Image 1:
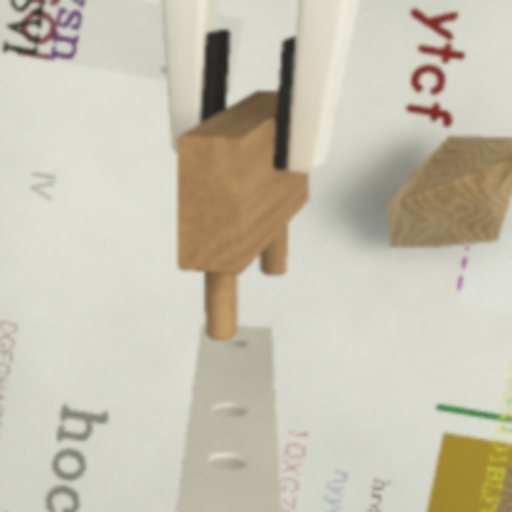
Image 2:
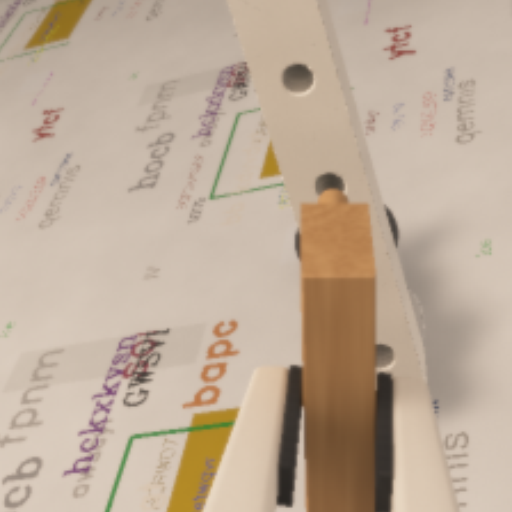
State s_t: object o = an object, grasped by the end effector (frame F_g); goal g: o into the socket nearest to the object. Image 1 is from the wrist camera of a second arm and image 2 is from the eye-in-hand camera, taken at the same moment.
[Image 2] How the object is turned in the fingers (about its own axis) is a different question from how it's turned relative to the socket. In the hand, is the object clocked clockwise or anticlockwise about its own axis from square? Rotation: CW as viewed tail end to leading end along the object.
anticlockwise

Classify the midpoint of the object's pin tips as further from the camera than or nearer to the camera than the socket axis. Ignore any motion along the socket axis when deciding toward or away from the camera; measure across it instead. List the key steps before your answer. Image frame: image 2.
Image 2: leading end at [334, 300], socket at [355, 275]
Image 1: leading end at [249, 302], socket at [232, 373]
Let g be the gap along the axis, d the offset away from image 2's camera, and s the offset to the right in image 2
s ≈ -4.0 mm
In image 2 it looks 4.4 mm out along the axis: 0.55 g + 0.83 d + 0.01 s = 4.4
In image 1 it looks 13.2 mm out along the axis: 0.94 g + 0.32 d + 0.08 s = 13.2
Solving: g = 16.2 mm, d = -5.4 mm
Answer: nearer

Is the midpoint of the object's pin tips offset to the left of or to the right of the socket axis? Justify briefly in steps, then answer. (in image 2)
Leading end at [334, 300], socket at [355, 275]
Gap along the axis ≈ 16.2 mm
Pushed straight in, it lands at [335, 251]
Its miss has a component of 20.7 px to the left
Scale that way ≈ 5.2 px/mm
Offset = 20.7 / 5.2 = 4.0 mm
Answer: left

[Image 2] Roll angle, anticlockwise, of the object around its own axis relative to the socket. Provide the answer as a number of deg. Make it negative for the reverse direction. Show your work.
Across its leading end, its midline runs from [319, 300] to [348, 300]
Matched to the socket, that would run from [320, 303] to [348, 297]
So it's rolled about 14° clockwise
Answer: -14

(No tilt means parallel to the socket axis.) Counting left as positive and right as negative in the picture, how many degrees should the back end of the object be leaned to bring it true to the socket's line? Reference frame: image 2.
2°

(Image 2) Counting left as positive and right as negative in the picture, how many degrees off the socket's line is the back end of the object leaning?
-2°

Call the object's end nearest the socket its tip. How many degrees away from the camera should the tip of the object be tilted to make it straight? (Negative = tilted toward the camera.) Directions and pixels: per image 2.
-2°

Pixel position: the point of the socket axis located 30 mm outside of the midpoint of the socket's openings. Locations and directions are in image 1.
[239, 221]

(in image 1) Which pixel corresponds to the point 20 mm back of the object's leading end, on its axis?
[249, 197]

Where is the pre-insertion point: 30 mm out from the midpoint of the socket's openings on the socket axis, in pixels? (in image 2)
[357, 375]

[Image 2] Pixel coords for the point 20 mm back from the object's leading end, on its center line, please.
[337, 367]

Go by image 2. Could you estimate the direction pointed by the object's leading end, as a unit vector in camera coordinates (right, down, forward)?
[0.04, -0.33, 0.94]

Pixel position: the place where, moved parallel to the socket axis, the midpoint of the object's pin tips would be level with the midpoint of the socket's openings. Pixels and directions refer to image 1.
[245, 384]

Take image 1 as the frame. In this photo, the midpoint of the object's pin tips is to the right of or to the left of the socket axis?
right
